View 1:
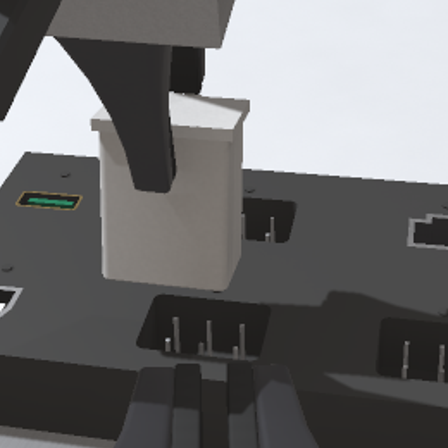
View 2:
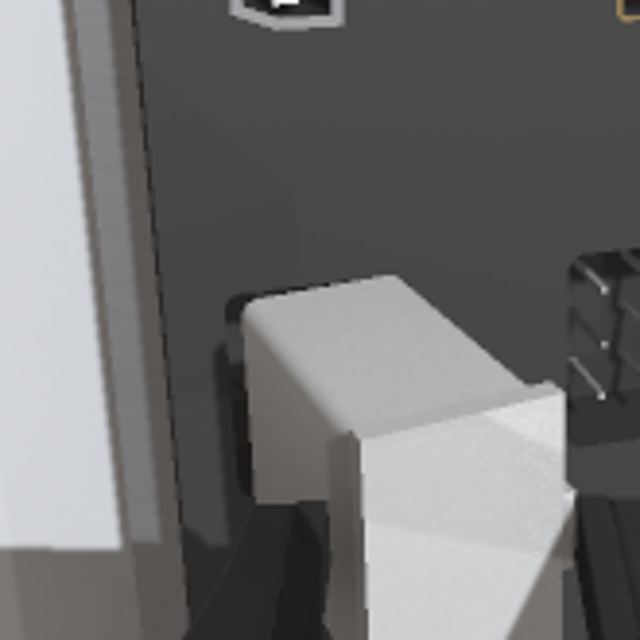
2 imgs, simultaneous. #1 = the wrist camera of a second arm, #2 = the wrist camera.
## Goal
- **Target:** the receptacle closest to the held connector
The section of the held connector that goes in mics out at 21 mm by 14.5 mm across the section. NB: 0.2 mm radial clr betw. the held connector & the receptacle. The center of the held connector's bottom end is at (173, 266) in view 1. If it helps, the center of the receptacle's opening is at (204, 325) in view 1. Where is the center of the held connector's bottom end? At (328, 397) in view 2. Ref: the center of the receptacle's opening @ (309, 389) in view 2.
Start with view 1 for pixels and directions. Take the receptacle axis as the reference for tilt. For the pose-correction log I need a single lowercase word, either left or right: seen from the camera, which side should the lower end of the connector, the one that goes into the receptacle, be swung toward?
right
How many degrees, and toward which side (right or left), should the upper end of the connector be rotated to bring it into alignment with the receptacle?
3° to the left
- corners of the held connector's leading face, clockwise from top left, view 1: (125, 242), (242, 253), (226, 293), (100, 279)
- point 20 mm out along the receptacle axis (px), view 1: (200, 230)
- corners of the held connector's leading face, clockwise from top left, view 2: (240, 300), (401, 271), (408, 484), (256, 523)
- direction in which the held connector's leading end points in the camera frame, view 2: [-0.42, -0.28, 0.86]
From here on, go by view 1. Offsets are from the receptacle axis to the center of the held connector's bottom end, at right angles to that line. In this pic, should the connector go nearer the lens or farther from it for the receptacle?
Nearer
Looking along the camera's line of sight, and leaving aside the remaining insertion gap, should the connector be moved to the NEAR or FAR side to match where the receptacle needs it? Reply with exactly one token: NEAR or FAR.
NEAR
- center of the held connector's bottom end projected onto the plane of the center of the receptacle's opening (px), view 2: (306, 342)
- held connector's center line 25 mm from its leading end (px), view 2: (449, 540)
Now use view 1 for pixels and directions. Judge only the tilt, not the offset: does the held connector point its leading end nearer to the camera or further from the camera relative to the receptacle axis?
nearer
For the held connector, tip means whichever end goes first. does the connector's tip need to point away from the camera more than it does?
yes
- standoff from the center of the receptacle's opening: 12.2 mm
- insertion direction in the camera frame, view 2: [-0.26, -0.29, 0.92]
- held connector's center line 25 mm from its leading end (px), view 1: (172, 126)
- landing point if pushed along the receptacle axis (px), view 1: (177, 323)
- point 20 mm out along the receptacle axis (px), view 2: (348, 492)
